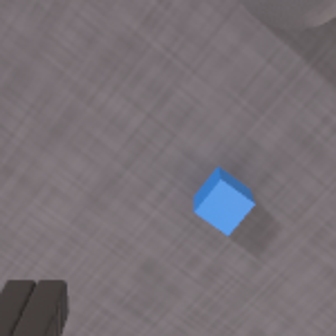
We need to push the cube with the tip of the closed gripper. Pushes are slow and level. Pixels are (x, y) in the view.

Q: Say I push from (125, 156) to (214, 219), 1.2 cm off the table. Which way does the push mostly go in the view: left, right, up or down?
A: right

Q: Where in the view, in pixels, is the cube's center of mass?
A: (223, 200)

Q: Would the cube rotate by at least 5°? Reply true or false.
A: true
